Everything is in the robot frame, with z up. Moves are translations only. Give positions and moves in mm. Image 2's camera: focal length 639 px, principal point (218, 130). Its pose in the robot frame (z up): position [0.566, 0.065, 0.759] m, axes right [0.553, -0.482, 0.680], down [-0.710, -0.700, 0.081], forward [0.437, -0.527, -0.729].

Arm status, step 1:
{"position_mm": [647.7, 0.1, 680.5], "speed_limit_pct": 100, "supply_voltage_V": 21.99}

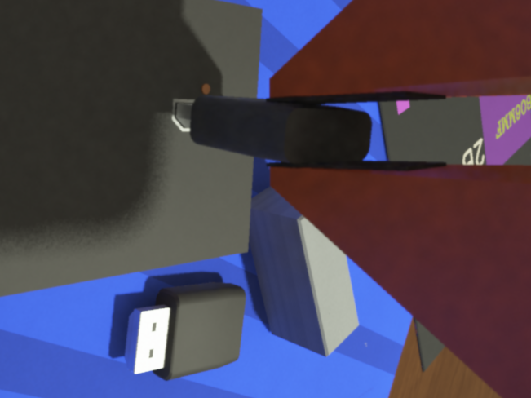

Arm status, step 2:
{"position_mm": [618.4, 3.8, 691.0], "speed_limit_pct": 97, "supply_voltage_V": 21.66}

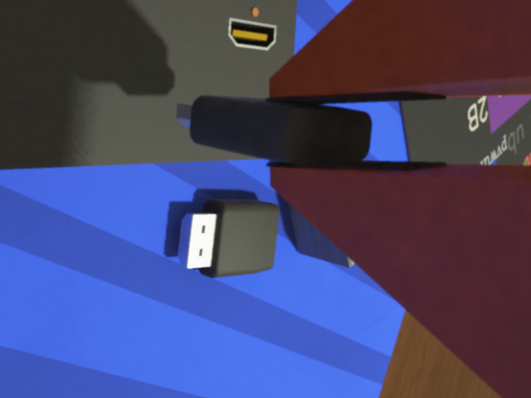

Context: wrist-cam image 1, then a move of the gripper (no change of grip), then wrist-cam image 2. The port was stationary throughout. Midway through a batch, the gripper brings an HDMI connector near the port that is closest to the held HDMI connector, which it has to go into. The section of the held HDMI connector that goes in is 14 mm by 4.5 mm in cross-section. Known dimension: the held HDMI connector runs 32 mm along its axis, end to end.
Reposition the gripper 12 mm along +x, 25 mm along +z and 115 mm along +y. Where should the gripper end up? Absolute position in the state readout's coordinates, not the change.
[630.4, 118.8, 716.0]

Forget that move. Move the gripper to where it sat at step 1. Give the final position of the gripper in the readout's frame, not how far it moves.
[647.7, 0.1, 680.5]

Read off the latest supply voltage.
21.66 V
